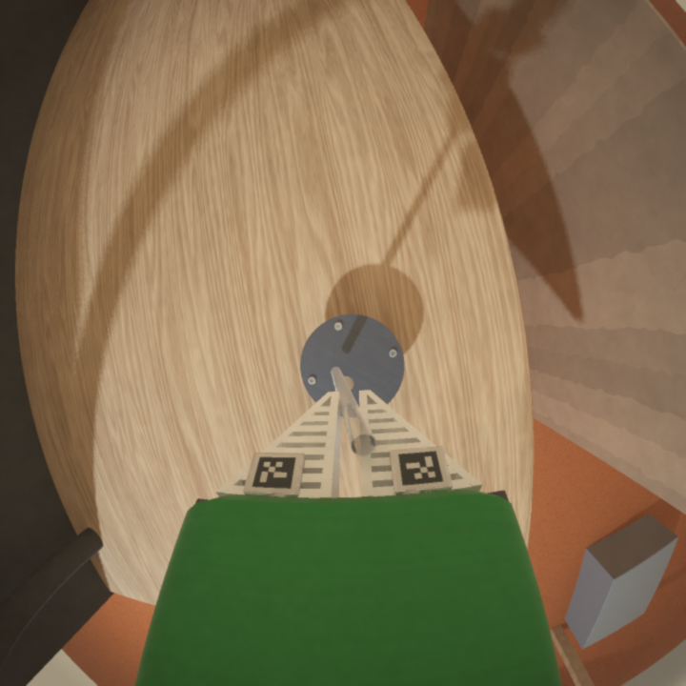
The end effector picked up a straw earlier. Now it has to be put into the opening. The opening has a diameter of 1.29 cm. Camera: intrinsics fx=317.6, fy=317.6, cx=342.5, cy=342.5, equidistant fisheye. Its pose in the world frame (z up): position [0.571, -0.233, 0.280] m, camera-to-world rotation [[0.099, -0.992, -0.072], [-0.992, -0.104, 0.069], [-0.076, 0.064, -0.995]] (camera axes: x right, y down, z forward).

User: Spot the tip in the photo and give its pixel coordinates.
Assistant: [335, 371]
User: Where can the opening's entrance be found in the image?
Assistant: [345, 384]
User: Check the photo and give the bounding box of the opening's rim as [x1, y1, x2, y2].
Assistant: [337, 376, 353, 392]
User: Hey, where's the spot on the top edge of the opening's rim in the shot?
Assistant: [345, 376]
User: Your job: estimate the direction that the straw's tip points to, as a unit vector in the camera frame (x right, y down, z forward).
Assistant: [-0.07, -0.05, 1.00]
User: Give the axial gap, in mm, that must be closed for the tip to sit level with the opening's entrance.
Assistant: Unclear from nearly end-on: probably 6 to 32 mm. A side view would settle it.
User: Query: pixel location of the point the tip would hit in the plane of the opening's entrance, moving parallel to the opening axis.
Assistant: [337, 369]
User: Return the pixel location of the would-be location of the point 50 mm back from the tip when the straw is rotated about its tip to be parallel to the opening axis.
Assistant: [327, 384]
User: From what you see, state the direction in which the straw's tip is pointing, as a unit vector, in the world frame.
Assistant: [-0.03, 0.15, -0.99]
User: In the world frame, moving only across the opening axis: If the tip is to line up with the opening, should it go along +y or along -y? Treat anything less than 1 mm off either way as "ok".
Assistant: -y
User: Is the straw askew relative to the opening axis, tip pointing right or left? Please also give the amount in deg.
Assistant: left, 9°
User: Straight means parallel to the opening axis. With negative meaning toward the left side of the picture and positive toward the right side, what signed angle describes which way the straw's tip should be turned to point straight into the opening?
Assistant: +9°
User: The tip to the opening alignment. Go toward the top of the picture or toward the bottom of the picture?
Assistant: down
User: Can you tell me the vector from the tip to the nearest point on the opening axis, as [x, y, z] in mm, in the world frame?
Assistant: [-11.2, -8.1, 0.0]
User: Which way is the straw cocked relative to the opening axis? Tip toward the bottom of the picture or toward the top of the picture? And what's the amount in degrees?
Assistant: down, 1°
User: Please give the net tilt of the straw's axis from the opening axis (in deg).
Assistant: 9°
